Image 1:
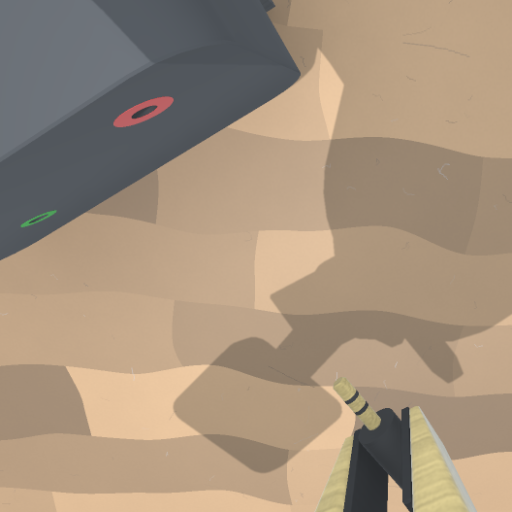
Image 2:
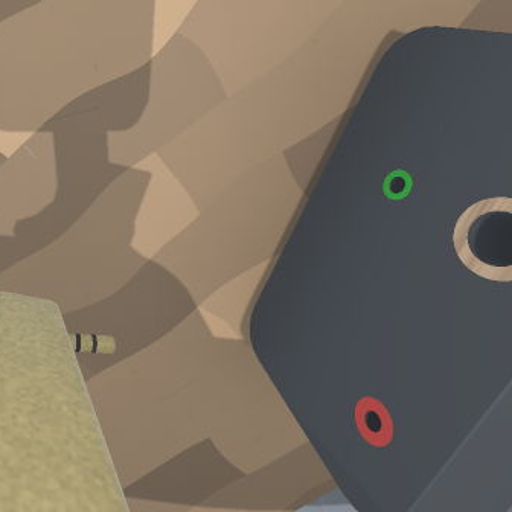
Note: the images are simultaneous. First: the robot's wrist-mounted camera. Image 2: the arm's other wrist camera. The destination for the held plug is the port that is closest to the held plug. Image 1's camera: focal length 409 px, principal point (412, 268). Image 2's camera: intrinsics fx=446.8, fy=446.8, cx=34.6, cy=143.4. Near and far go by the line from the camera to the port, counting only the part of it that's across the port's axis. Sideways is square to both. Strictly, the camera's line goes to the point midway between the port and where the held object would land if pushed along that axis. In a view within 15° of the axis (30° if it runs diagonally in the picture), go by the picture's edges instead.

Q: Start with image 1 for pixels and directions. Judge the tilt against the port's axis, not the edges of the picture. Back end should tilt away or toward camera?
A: away
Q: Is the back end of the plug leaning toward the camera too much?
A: Yes
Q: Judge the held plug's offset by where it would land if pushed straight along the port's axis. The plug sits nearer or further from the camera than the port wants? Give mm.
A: Further, 6.0 mm.
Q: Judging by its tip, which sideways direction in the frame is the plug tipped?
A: Left
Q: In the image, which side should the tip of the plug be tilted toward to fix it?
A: Right
